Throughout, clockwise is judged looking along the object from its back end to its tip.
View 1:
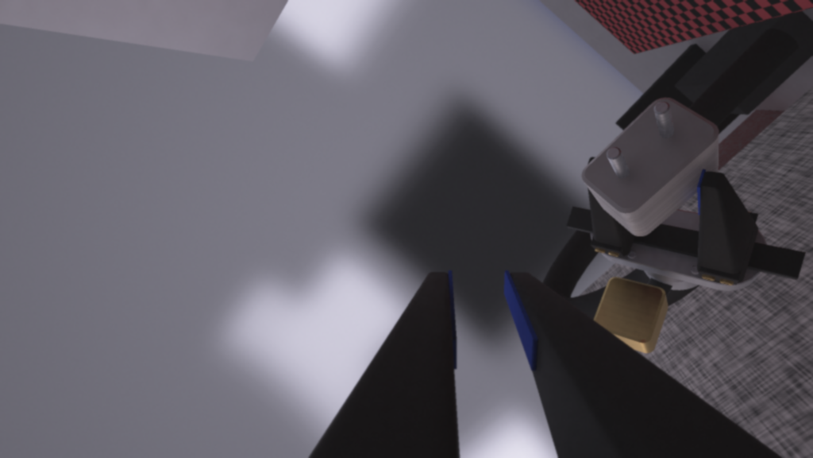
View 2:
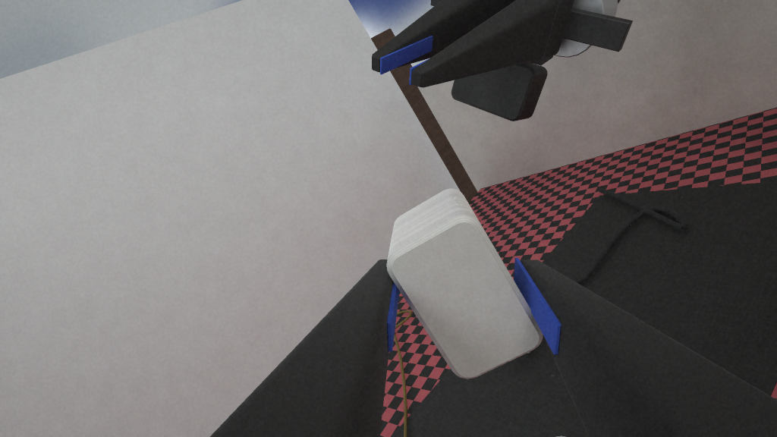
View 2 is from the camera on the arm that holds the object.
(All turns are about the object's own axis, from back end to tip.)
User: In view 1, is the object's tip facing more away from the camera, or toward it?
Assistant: Toward
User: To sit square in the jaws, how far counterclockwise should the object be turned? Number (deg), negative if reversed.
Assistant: -30
